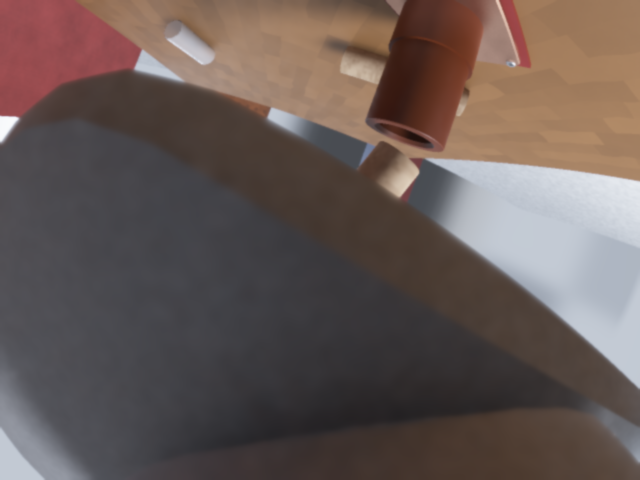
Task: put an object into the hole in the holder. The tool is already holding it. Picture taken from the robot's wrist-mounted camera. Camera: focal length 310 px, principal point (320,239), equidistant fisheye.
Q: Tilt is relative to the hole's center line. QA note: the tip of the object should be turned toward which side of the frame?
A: Left
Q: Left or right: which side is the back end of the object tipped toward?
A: Left
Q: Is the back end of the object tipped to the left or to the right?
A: left
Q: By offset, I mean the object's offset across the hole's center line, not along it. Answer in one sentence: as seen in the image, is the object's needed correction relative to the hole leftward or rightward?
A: Its needed correction is leftward.
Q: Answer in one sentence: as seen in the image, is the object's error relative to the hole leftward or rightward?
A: Its error is rightward.
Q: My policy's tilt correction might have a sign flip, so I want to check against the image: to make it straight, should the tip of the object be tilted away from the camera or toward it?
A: The tip should be tilted toward the camera.
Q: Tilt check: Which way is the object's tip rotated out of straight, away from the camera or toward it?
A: The tip is rotated 5° away from the camera.
